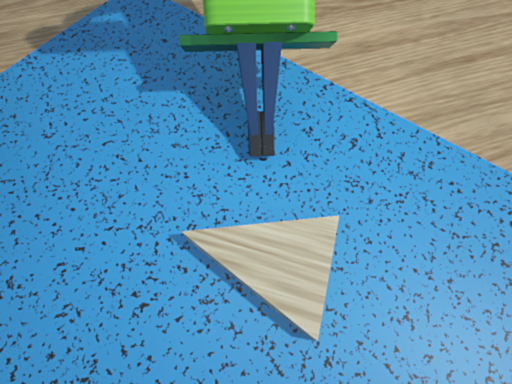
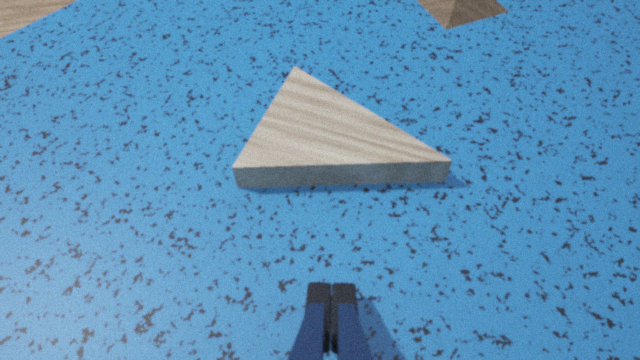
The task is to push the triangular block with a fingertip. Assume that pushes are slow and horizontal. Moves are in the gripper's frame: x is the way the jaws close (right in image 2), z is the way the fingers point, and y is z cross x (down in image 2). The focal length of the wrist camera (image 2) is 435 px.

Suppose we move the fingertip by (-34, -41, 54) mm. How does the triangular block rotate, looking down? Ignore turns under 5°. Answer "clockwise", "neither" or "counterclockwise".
clockwise

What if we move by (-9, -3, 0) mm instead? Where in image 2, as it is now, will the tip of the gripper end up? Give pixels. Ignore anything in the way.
(306, 283)

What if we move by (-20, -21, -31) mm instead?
(258, 282)
